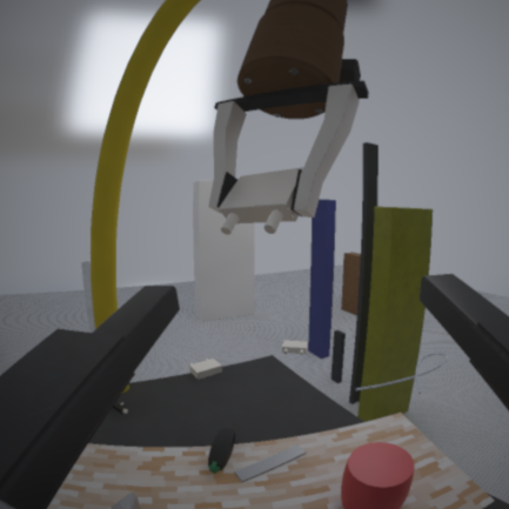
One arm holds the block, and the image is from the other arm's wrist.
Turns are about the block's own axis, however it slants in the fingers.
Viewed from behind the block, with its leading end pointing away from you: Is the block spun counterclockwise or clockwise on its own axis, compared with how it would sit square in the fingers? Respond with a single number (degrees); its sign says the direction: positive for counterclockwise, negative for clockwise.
-6
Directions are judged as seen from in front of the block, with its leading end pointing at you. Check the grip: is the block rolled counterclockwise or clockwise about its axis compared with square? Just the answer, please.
Counterclockwise
